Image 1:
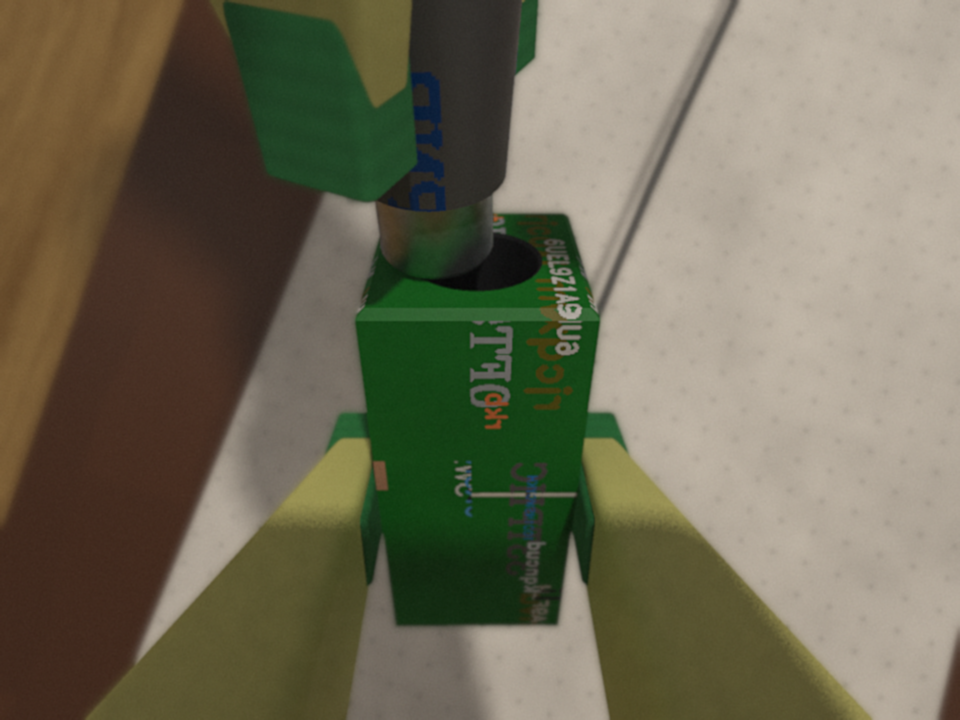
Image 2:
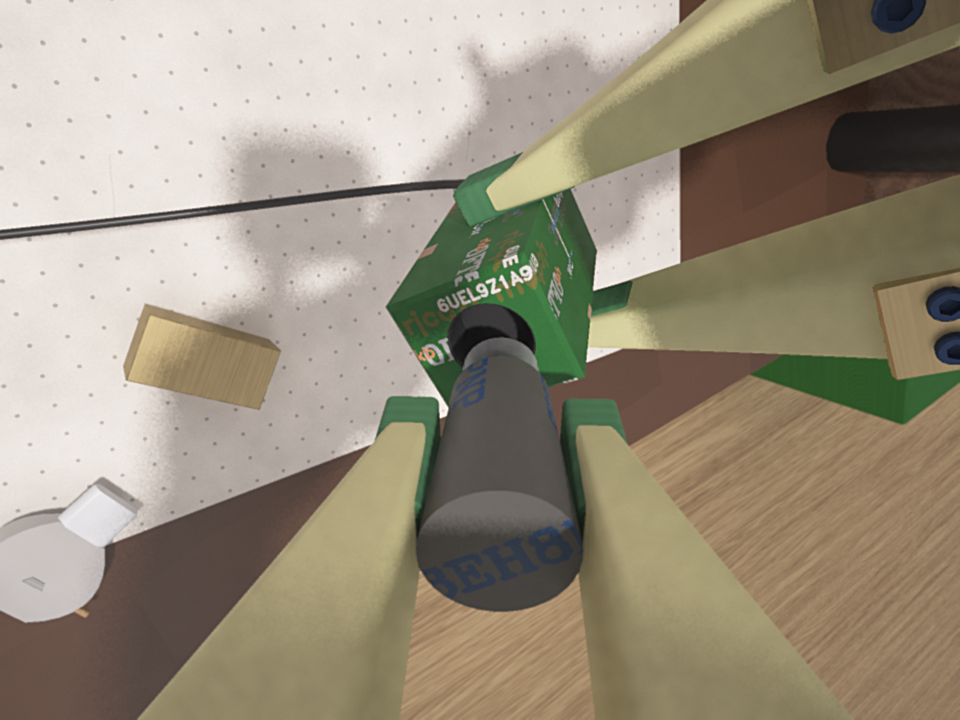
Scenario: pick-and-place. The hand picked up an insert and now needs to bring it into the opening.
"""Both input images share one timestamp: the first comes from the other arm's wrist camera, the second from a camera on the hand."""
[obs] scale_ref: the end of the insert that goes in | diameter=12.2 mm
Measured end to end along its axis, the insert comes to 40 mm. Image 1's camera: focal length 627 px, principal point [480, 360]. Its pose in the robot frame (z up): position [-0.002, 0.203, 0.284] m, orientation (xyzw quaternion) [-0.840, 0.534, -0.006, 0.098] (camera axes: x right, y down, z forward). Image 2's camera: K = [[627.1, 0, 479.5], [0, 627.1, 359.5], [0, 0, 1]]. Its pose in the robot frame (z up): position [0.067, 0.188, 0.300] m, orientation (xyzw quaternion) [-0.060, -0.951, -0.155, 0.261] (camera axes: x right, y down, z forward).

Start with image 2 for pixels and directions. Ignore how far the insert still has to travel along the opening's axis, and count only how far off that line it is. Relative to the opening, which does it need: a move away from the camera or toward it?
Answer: toward

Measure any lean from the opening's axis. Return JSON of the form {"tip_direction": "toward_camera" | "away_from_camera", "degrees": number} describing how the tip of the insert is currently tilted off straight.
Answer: {"tip_direction": "away_from_camera", "degrees": 6}

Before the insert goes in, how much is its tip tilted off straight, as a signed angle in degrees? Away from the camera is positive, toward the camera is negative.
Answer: +6°

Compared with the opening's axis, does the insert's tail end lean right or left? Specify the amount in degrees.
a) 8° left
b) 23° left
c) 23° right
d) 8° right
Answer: d

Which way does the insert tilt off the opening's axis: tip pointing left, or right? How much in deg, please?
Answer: left, 8°

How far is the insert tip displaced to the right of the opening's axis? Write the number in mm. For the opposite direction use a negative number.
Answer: 2.8

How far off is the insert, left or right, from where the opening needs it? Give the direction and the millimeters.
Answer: 2.8 mm right
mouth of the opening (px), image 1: [476, 258]
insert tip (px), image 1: [437, 245]
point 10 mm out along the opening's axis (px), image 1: [476, 169]
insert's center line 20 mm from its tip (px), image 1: [425, 53]
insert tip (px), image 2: [500, 369]
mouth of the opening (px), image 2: [491, 343]
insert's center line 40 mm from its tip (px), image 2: [499, 554]
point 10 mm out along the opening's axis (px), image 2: [479, 377]
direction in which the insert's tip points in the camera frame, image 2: [0.03, -0.49, 0.87]
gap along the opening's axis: 1.5 mm
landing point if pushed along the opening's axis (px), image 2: [502, 364]
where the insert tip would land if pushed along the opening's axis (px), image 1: [437, 258]
